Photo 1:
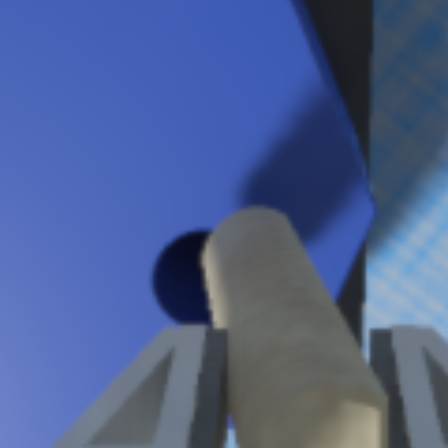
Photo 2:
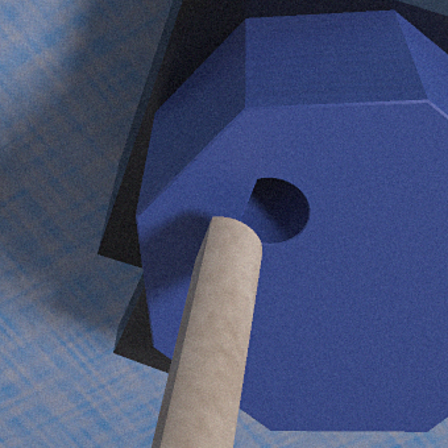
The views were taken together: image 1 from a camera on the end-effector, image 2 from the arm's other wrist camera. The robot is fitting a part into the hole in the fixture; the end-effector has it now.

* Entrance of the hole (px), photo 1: (206, 280)
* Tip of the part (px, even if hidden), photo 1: (255, 257)
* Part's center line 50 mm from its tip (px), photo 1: (313, 412)
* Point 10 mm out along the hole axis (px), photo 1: (202, 315)
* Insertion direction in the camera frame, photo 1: [-0.03, -0.21, 0.98]
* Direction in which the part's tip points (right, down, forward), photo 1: [-0.11, -0.07, 0.99]
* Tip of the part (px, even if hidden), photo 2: (225, 242)
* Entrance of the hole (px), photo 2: (269, 211)
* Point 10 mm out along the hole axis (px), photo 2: (270, 254)
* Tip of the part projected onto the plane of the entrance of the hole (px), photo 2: (225, 223)
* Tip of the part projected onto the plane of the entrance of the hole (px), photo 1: (255, 243)
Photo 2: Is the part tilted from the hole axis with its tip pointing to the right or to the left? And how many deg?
Right, 7°
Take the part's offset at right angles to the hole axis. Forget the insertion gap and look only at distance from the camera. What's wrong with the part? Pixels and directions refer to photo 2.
Too far from the camera.
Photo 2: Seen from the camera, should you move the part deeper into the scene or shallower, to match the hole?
Shallower
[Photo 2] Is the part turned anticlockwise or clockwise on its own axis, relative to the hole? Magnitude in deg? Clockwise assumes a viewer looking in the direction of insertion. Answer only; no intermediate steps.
Anticlockwise, 1°
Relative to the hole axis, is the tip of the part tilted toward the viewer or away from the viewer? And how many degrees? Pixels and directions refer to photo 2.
Toward, 6°
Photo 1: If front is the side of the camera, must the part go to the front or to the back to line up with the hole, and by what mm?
To the back, 5 mm.
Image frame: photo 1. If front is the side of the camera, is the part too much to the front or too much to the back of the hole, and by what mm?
Too much to the front, 5 mm.
